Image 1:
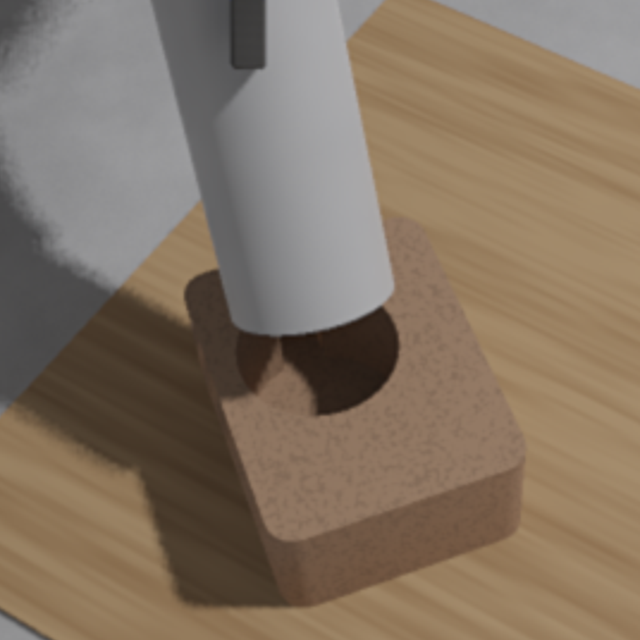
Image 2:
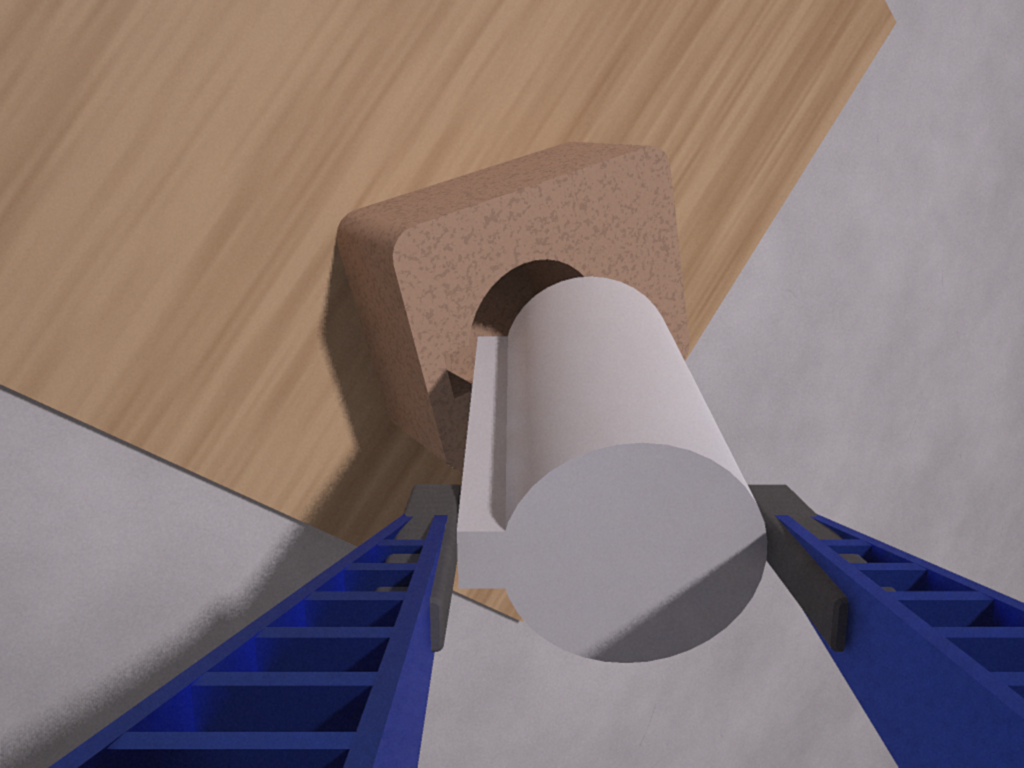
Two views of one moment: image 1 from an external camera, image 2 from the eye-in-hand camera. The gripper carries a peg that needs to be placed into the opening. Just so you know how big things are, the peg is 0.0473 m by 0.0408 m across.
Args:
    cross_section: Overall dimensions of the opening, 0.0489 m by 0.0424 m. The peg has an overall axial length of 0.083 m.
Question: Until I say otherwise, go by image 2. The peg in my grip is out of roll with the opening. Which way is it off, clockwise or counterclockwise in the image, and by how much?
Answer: Clockwise, by 12°.

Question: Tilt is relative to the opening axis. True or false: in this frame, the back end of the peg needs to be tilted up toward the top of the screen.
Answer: True

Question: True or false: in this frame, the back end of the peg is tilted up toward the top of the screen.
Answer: False

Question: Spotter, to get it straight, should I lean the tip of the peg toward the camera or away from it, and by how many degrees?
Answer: Toward the camera, 27°
